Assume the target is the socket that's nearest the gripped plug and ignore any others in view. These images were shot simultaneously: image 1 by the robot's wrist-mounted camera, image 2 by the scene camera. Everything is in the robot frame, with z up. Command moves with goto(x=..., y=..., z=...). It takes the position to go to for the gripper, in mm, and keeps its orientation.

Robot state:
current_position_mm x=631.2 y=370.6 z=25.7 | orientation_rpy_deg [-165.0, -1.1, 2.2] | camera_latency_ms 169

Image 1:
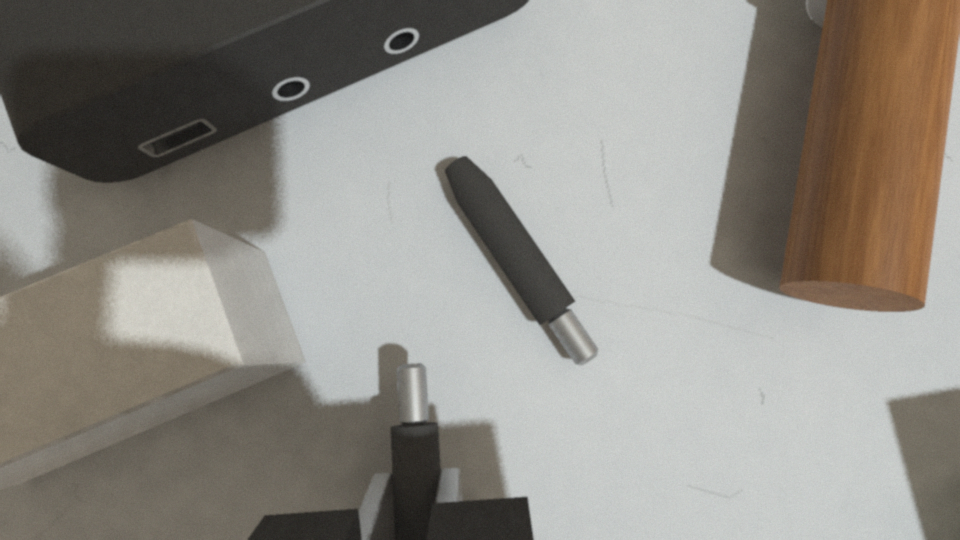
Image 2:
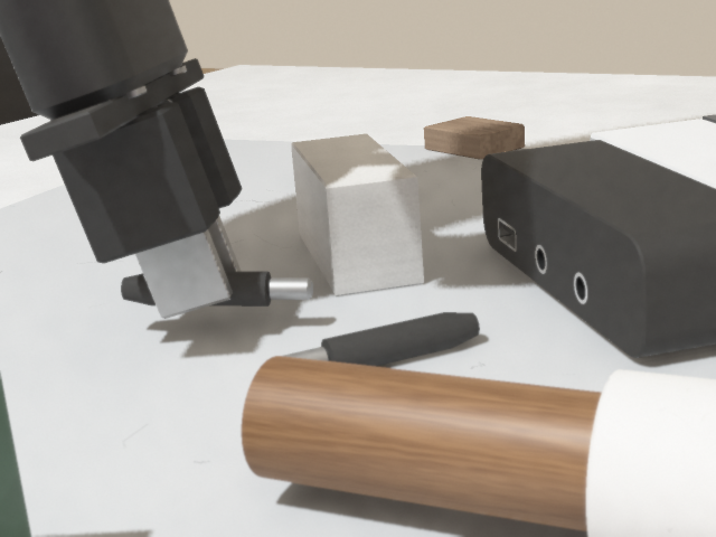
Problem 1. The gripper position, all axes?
x=631.2 y=370.6 z=25.7
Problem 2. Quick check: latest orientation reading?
[-165.0, -1.1, 2.2]
